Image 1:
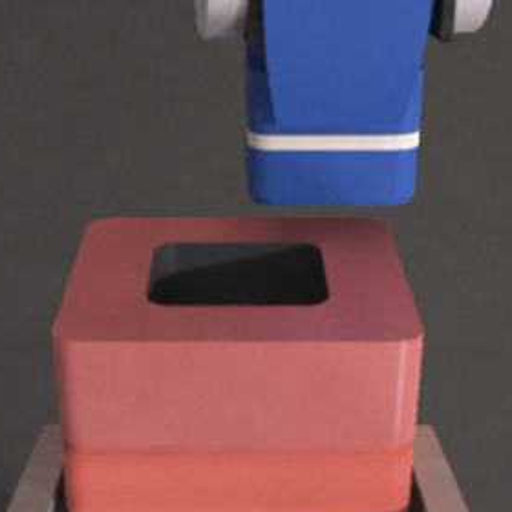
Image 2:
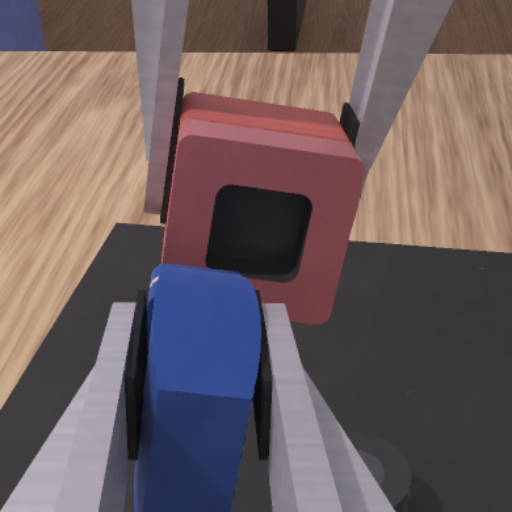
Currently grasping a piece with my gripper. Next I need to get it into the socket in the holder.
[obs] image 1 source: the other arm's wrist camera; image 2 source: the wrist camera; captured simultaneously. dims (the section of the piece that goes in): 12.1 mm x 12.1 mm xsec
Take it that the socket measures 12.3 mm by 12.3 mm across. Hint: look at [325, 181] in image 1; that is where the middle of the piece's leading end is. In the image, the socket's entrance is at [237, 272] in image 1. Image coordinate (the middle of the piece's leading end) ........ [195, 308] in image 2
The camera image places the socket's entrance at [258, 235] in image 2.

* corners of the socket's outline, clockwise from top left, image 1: [155, 241], [320, 241], [331, 306], [143, 306]
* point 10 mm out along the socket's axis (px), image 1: [237, 129]
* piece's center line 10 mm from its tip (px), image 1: [331, 45]
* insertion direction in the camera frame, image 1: [0.00, 0.87, 0.49]
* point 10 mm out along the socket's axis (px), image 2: [263, 267]
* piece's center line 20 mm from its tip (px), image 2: [194, 392]
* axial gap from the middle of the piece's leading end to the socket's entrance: 3.5 mm
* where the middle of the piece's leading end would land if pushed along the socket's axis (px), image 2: [195, 296]
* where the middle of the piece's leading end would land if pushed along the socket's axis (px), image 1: [324, 225]

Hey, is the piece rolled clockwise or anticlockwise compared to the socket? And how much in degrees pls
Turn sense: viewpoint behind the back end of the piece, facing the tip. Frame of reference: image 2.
1° anticlockwise

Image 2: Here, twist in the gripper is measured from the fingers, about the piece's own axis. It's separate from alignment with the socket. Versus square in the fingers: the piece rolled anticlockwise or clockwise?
clockwise

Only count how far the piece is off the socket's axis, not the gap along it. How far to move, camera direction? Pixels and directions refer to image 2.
8.1 mm toward the camera.

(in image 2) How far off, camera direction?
8.1 mm too far from the camera.

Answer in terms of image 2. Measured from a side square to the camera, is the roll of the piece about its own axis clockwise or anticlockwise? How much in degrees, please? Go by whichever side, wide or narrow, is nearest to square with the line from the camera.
7° clockwise

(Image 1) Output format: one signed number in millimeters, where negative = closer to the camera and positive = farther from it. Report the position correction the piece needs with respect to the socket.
-10.0

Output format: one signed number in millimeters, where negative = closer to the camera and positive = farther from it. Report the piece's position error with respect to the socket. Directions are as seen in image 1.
10.0
